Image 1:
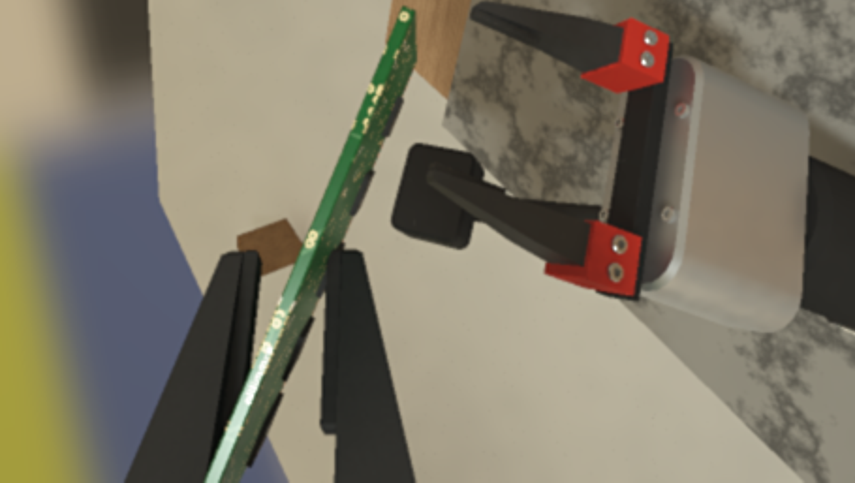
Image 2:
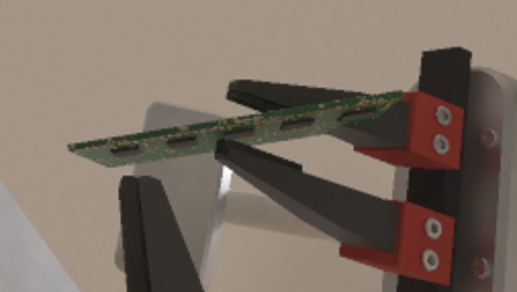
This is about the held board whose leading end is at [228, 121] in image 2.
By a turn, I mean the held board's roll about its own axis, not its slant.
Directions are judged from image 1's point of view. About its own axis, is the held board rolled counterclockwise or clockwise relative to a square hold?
clockwise
